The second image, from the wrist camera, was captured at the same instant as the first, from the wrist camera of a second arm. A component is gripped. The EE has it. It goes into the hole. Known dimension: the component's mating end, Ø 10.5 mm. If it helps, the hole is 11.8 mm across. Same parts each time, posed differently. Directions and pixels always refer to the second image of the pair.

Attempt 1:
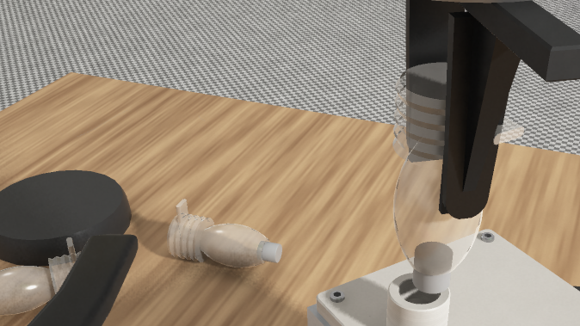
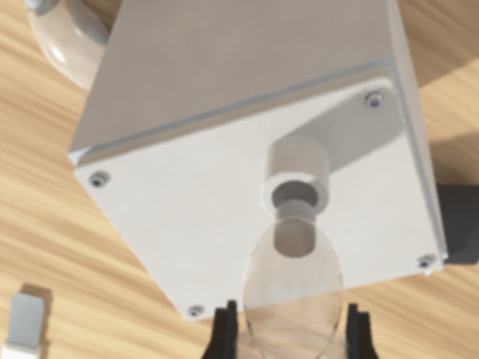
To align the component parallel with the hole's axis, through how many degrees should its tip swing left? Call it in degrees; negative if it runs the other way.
0
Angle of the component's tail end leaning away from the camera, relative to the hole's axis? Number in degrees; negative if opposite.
0
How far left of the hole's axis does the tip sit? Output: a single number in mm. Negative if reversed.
-0.2
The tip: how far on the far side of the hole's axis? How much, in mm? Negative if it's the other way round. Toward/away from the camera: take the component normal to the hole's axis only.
3.5
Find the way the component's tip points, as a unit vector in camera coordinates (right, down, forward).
[0.03, -0.77, 0.64]

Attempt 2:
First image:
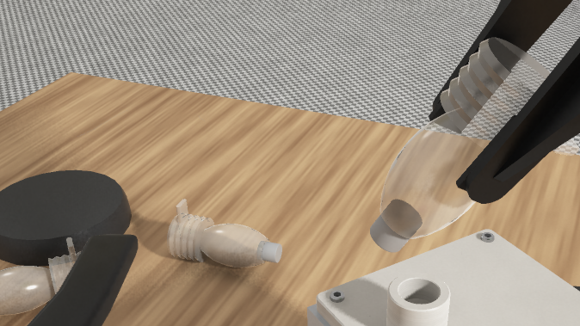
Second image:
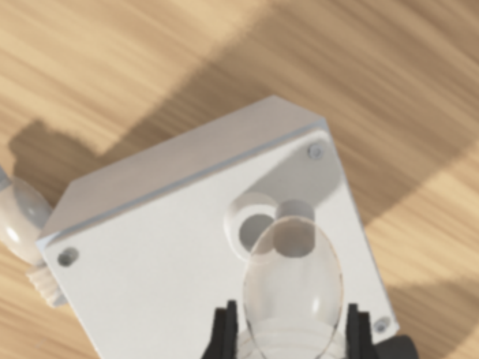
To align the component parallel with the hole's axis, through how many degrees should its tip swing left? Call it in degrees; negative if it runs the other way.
10
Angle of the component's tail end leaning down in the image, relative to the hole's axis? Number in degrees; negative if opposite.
30
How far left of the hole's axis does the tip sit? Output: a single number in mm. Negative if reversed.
-7.1
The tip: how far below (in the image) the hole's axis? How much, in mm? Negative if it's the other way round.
-8.8
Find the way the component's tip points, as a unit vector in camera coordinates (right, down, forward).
[0.03, -0.77, 0.64]
